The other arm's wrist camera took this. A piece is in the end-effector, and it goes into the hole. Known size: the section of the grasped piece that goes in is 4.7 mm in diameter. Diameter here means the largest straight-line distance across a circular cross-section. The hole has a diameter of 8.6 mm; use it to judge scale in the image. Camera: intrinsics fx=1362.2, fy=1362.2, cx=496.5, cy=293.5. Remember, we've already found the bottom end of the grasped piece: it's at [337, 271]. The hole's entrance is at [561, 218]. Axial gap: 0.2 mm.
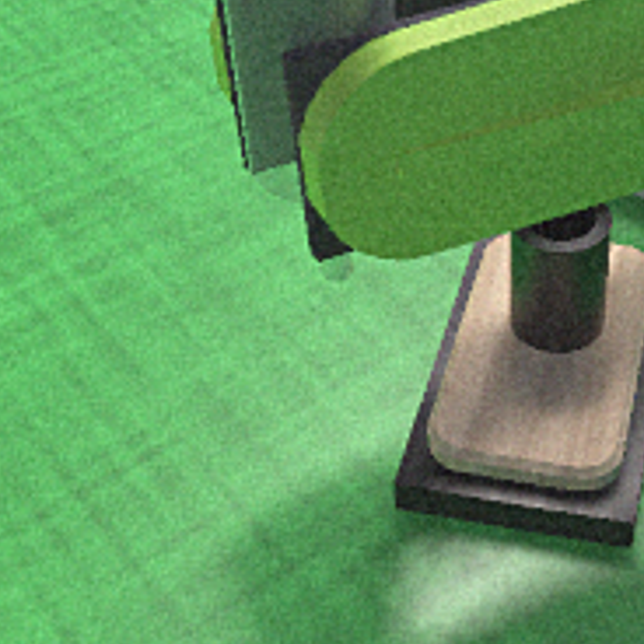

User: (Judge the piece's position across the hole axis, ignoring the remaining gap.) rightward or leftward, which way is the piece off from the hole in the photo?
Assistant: leftward
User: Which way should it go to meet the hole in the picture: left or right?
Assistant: Right
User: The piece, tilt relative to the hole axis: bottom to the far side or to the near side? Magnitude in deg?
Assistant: far side, 1.1 degrees
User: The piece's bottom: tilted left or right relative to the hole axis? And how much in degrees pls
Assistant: left, 0.5 degrees
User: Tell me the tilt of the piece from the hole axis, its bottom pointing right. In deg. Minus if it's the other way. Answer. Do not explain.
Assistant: -0.5
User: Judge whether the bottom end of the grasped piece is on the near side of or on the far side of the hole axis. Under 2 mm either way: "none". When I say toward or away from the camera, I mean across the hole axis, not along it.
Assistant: near side
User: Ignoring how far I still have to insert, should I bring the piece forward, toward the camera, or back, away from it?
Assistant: I should bring it back.
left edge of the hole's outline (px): [526, 219]
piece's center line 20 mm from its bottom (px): [323, 136]
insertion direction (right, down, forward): [0.00, 0.73, 0.69]
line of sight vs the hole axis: 50.0 degrees
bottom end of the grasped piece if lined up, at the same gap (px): [561, 217]
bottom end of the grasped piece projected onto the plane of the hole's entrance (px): [337, 272]
